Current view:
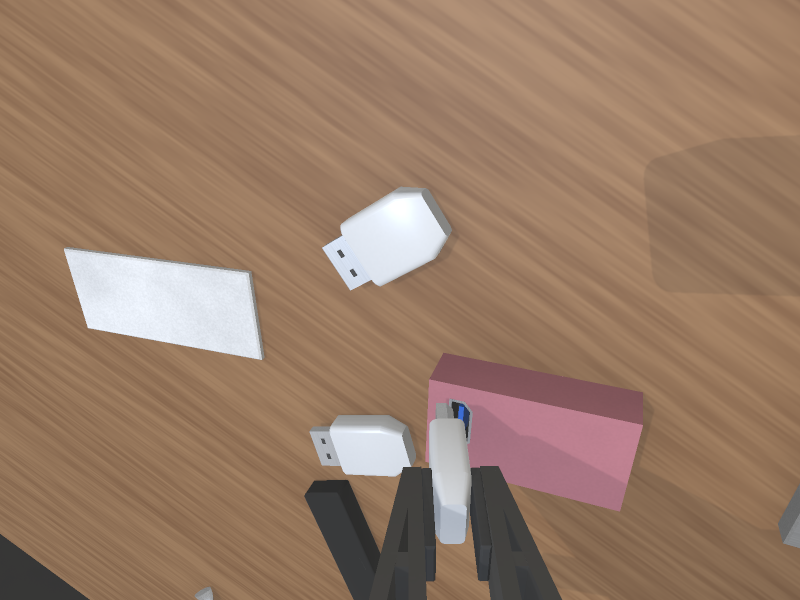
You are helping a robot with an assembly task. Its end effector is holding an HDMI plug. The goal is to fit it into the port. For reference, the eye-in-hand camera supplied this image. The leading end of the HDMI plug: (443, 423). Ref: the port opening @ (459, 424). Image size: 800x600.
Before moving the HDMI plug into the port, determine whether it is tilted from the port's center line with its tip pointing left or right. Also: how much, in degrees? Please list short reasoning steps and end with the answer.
Tip at (443, 423)
30 mm back along its center line: (452, 513)
If it were straight, that would be at (407, 503)
The difference has a component of 44.6 px right
At about 4.55 px/mm, that's 44.6 / 4.55 = 9.8 mm
Its rear end leans asin(9.8 / 30) = 19° that way, so its tip points left
Answer: 19 degrees left

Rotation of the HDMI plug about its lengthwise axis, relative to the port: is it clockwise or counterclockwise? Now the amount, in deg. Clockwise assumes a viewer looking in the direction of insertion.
2 degrees counterclockwise

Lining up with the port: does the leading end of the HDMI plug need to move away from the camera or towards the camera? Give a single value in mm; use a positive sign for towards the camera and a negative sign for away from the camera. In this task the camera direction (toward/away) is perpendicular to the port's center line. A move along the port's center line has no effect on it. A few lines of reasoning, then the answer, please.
Tip at (443, 423), port at (459, 424)
Gap along the axis ≈ 4.1 mm
Pushed straight in, it lands at (448, 414)
Its miss has a component of 5.2 px towards the camera
Scale that way ≈ 2.83 px/mm
Offset = 5.2 / 2.83 = 1.8 mm
Answer: -1.8

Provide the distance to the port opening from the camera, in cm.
16.6 cm

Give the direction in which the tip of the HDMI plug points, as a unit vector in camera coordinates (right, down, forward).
[0.01, -0.51, 0.86]

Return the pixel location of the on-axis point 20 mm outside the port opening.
(439, 474)
